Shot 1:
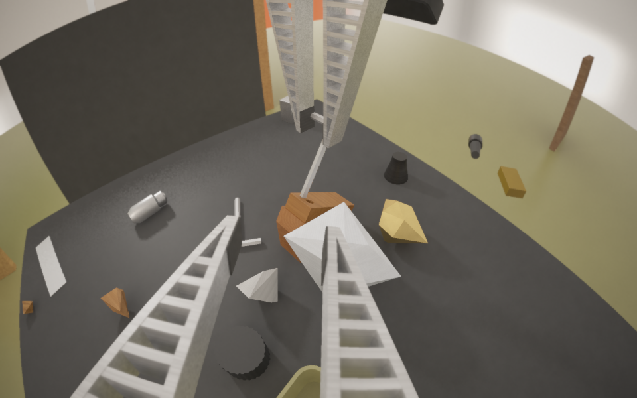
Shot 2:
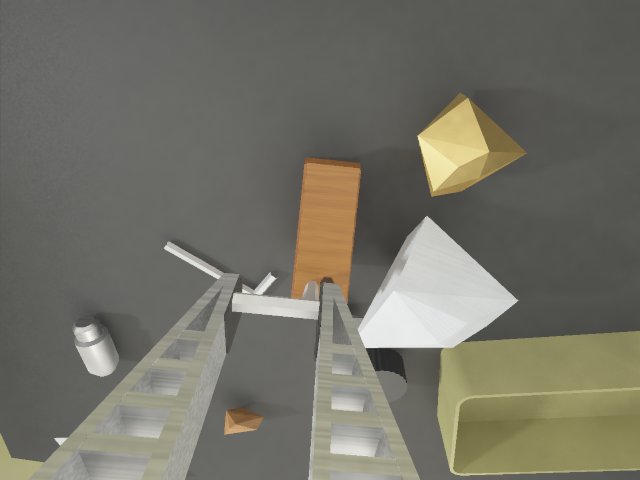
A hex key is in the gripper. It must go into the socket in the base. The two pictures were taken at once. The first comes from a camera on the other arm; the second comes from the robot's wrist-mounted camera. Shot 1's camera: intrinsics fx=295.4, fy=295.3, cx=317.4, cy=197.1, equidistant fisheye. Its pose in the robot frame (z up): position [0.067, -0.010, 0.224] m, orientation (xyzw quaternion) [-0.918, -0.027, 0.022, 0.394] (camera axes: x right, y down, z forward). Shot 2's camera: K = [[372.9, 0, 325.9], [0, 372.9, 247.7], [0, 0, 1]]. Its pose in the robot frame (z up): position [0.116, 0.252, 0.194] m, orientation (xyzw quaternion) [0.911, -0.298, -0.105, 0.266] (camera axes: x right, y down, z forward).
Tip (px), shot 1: [302, 197]
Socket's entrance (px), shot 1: [309, 201]
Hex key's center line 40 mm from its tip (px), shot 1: [320, 153]
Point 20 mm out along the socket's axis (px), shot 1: [318, 179]
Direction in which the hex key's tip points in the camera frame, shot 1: [-0.37, 0.88, 0.30]
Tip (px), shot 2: [312, 286]
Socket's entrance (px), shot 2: [327, 283]
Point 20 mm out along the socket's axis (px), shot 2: [328, 289]
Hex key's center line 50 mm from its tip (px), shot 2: [309, 301]
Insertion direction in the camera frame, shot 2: [-0.03, -0.01, 1.00]
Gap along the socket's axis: 0.2 mm
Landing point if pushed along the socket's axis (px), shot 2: [312, 286]
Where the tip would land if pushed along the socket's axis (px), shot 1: [302, 197]

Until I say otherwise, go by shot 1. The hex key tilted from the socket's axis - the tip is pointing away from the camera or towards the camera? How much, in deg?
Towards, 1 deg

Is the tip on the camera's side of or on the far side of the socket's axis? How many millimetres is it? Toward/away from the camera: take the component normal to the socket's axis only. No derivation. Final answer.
Far side, 2.6 mm

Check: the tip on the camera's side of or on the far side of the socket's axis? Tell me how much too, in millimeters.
Far side, 2.6 mm

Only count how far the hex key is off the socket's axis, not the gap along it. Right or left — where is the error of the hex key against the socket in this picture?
Left

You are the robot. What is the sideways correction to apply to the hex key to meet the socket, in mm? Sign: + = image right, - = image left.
+6.7 mm

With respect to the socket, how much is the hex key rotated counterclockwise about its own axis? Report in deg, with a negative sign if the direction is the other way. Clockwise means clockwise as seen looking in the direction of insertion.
0

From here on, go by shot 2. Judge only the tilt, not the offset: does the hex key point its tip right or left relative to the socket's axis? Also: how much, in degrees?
0 deg

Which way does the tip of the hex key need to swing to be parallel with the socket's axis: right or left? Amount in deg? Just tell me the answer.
0 deg
